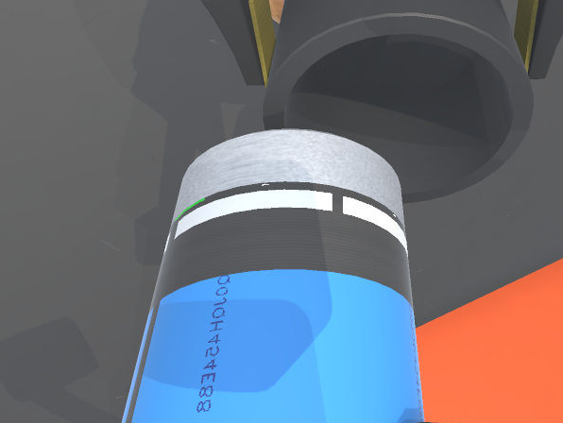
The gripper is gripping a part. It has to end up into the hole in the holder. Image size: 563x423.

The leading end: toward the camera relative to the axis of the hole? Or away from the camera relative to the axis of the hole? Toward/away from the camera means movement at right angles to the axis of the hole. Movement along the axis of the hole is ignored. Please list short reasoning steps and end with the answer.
Leading end at (295, 190), hole at (399, 126)
Gap along the axis ≈ 4.4 mm
Pushed straight in, it lands at (296, 174)
Its miss has a component of 49.9 px away from the camera
Scale that way ≈ 3.03 px/mm
Offset = 49.9 / 3.03 = 16.5 mm
=> Away

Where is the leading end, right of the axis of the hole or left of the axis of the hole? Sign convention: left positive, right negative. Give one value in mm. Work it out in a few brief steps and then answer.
Leading end at (295, 190), hole at (399, 126)
Gap along the axis ≈ 4.4 mm
Pushed straight in, it lands at (296, 174)
Its miss has a component of 100.8 px left
Scale that way ≈ 4.62 px/mm
Offset = 100.8 / 4.62 = 21.8 mm
=> 21.8

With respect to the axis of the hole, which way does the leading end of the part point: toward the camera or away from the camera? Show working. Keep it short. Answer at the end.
If it were straight, the part would be seen about 54° from end-on
It's seen about 57° from end-on
Its rear end leans 57 - 54 = 3° away from the camera, so its leading end points toward the camera
=> Toward
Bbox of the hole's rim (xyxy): [284, 34, 513, 194]
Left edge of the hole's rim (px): (284, 123)
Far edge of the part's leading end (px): (299, 237)
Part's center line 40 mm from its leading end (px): (281, 396)
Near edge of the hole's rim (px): (411, 34)
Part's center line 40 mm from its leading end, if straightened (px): (271, 392)
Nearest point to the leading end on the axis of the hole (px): (400, 142)
